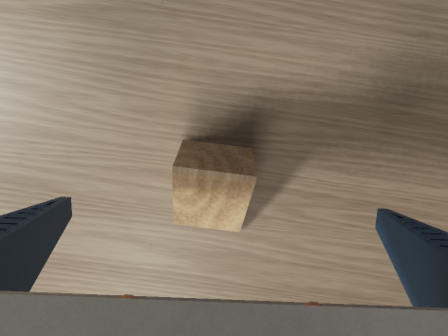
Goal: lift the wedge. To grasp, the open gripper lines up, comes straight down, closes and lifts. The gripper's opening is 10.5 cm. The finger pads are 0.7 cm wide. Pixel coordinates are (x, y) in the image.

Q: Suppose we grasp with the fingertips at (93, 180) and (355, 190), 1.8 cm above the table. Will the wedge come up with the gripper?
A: Yes
